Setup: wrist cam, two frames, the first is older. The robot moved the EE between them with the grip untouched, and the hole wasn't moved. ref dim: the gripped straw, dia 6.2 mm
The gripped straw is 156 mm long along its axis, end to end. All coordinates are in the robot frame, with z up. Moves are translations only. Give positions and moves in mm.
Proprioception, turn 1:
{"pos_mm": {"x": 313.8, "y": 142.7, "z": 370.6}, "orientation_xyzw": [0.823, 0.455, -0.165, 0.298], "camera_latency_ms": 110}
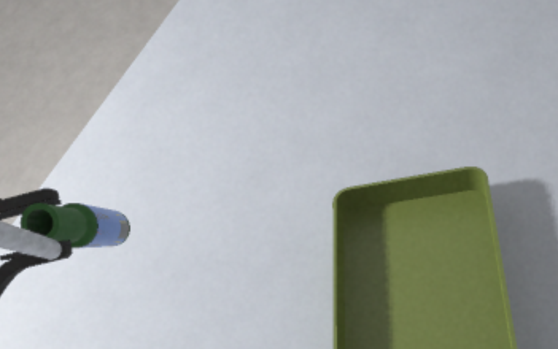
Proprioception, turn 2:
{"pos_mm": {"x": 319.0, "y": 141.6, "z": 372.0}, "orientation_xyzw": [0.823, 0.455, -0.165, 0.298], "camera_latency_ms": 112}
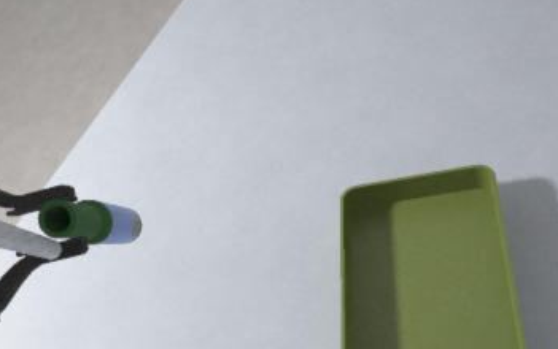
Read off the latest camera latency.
112 ms
